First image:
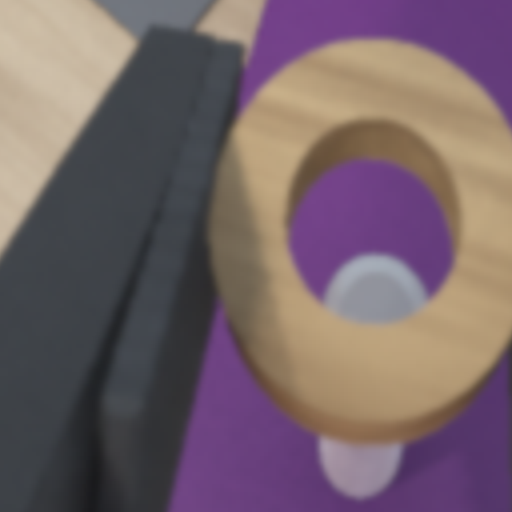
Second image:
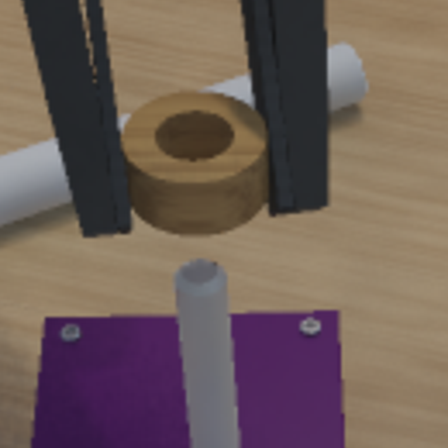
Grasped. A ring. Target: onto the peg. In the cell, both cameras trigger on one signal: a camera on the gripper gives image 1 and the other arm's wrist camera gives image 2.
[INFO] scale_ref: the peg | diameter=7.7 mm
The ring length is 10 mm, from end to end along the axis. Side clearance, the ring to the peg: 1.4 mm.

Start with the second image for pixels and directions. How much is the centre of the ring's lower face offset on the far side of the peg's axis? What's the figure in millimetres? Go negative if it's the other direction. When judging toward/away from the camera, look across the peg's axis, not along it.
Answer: -1
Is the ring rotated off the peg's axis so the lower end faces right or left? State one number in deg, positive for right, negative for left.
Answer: 0
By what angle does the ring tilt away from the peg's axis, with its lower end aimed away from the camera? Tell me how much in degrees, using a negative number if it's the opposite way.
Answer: 0
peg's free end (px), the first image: (376,315)
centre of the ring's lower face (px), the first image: (370,253)
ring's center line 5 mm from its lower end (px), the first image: (371,235)
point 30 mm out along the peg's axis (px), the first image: (389,209)
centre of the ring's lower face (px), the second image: (198,190)
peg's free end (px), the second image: (199,271)
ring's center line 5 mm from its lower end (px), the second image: (196,162)
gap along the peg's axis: 15 mm
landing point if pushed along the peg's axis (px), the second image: (206,273)
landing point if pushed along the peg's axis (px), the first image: (365,304)
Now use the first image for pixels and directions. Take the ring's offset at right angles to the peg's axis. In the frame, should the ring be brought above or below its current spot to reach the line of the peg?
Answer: Below
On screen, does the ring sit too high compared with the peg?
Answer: Yes
